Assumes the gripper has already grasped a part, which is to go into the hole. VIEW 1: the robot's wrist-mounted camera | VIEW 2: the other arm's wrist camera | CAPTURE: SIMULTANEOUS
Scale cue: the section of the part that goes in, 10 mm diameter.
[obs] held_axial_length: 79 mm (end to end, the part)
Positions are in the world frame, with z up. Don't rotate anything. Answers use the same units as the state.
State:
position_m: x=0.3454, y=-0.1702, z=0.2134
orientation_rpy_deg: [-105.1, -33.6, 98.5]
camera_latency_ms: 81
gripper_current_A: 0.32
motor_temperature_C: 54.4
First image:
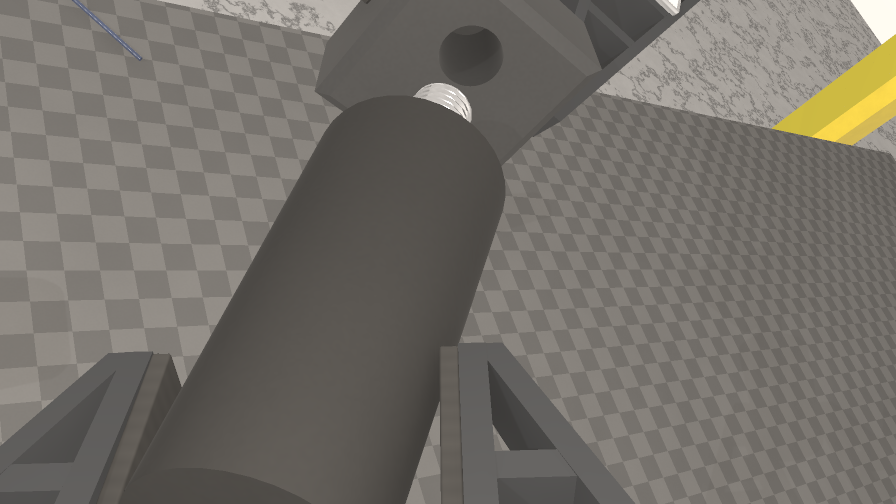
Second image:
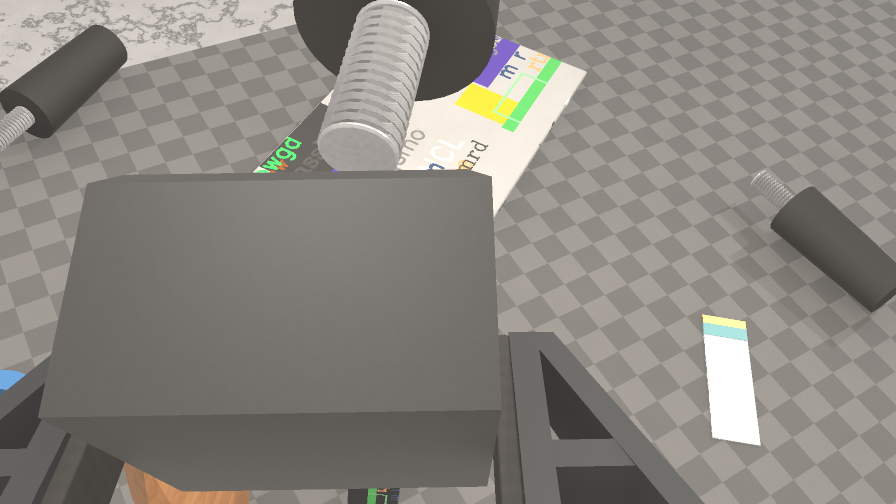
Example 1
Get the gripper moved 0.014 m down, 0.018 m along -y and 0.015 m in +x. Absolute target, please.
x=0.3604, y=-0.1882, z=0.1994
